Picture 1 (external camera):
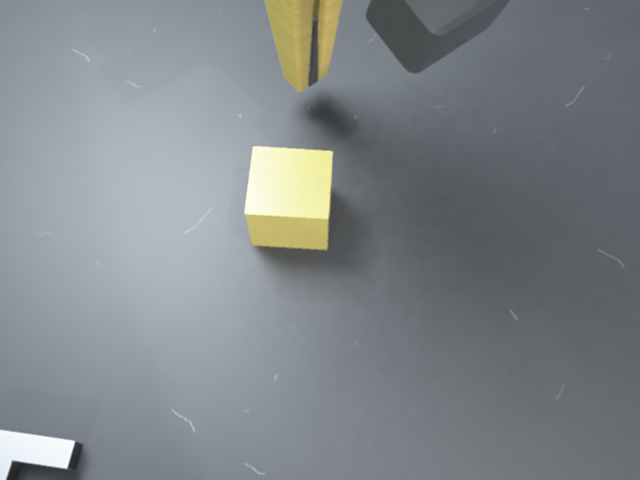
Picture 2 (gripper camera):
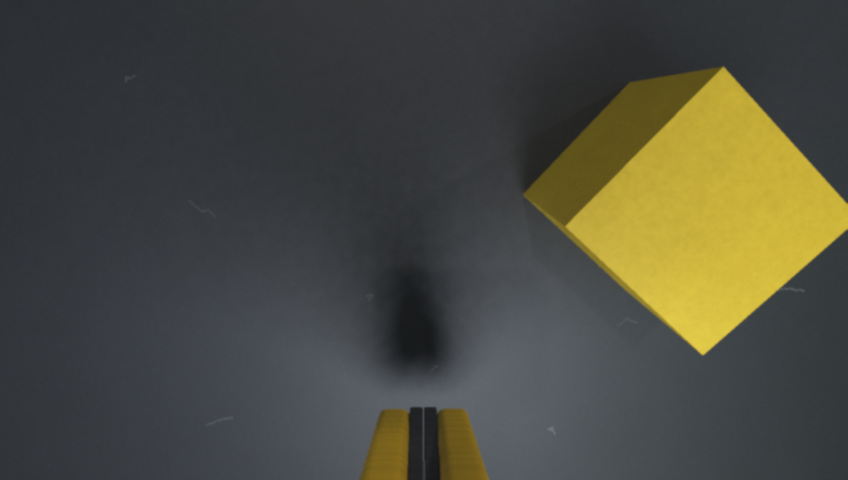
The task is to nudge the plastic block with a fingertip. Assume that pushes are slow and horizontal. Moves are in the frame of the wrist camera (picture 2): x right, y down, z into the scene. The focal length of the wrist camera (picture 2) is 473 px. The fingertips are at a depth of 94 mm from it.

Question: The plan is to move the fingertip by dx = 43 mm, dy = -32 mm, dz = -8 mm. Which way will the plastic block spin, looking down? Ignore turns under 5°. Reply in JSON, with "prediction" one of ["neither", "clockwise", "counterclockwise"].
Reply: {"prediction": "counterclockwise"}
